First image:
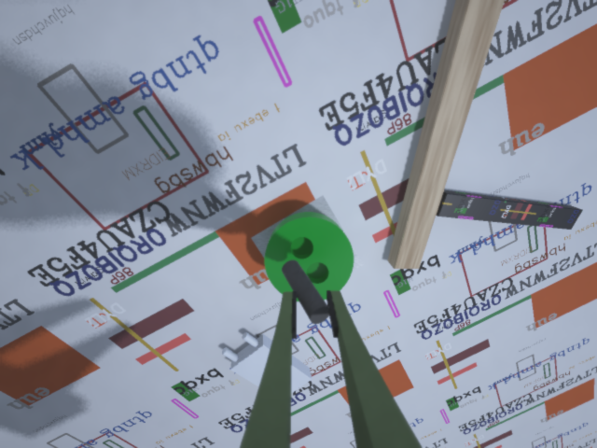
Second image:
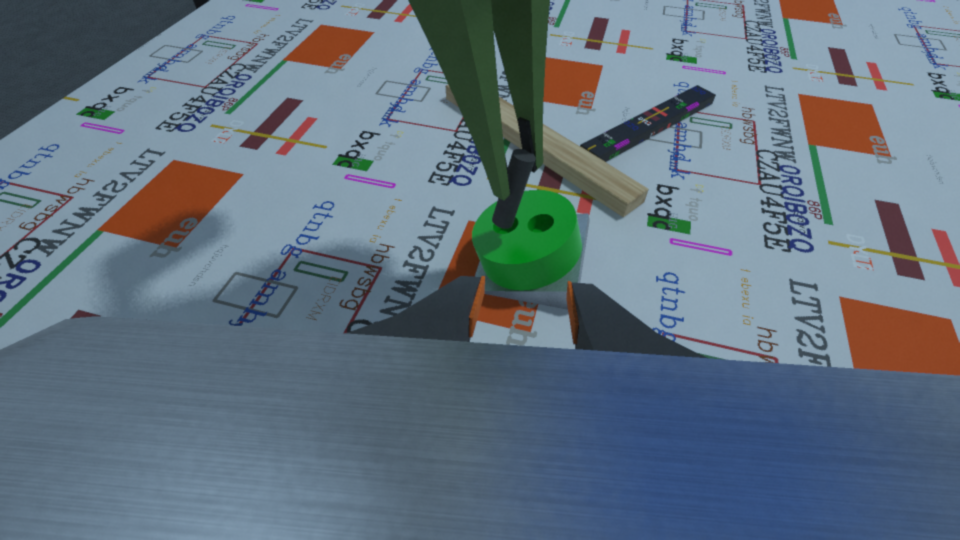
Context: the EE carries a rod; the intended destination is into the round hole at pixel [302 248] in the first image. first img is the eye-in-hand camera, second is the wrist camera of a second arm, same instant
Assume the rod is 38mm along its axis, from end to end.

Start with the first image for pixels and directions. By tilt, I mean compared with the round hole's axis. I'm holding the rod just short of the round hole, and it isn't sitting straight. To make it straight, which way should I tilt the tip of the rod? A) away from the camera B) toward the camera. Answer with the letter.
A

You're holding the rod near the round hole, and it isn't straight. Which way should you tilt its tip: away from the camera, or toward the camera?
away

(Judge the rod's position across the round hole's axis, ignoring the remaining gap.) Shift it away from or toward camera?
Toward
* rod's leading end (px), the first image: [290, 267]
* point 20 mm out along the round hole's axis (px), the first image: [302, 258]
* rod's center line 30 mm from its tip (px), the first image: [312, 303]
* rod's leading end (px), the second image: [502, 221]
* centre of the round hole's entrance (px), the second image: [505, 224]
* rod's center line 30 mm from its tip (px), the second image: [518, 171]
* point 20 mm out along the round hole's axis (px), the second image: [495, 196]
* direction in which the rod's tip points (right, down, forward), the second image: [-0.24, 0.70, 0.67]
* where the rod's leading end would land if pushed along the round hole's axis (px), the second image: [507, 238]
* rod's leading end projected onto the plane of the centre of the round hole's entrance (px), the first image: [290, 260]
